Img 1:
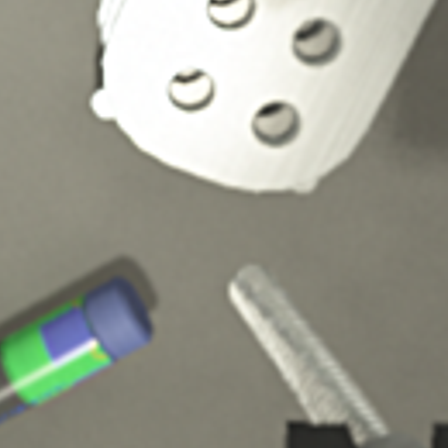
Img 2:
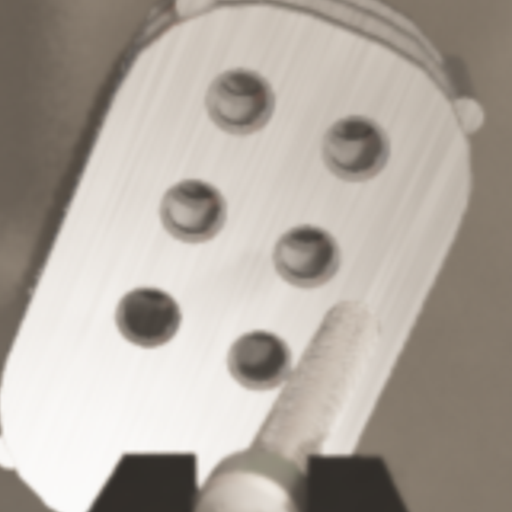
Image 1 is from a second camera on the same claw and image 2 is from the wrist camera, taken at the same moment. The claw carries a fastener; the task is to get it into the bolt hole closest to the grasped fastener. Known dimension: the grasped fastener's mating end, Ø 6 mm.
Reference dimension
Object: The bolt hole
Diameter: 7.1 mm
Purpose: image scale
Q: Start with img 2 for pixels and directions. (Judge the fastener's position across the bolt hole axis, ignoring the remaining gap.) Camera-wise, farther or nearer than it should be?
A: Nearer
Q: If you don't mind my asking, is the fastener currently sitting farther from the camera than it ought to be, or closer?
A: closer
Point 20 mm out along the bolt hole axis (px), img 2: (360, 196)
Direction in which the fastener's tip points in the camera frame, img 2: [0.23, -0.31, 0.92]
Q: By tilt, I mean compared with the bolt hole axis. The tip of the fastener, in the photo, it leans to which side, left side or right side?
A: right
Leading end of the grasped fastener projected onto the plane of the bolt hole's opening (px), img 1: (203, 96)
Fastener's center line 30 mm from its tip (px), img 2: (281, 457)
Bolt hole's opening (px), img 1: (191, 90)
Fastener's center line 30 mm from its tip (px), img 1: (351, 425)
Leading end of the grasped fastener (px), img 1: (250, 284)
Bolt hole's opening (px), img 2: (355, 149)
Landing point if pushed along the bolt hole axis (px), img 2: (339, 140)
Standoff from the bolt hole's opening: 65.1 mm
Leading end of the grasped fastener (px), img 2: (352, 326)
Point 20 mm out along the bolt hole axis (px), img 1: (201, 135)
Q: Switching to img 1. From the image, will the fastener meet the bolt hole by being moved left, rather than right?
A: Yes
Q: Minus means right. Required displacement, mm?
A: 1.8 mm
